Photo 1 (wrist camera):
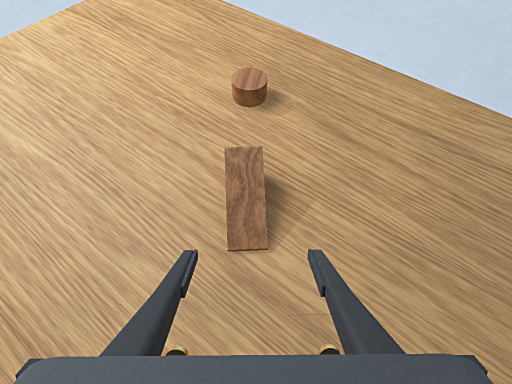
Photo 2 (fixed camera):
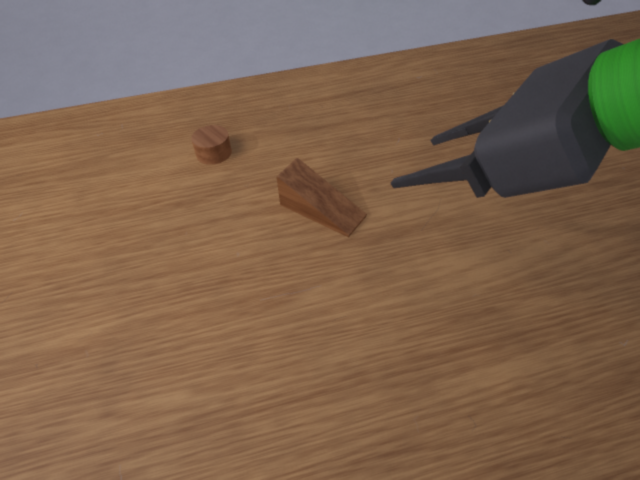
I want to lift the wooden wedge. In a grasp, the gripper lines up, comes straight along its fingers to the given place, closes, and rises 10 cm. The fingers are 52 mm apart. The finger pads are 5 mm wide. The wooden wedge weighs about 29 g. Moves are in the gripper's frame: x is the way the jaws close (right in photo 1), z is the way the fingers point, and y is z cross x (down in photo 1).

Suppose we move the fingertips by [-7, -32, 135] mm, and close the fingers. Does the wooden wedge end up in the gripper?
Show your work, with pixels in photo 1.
Open fingertips: [213, 147] and [275, 147]
Their height above the table: 32 mm
Way in: clear.
The fingers overlap it by 8 mm from their tips.
Width at the pads: 31 mm
Once gripped, the pads press on it head-on.
Weight: about 29 g
Center of mass: [245, 190]
The pads can hold that.
Answer: Yes

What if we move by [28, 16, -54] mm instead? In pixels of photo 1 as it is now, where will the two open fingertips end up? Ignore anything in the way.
[260, 373] and [418, 372]
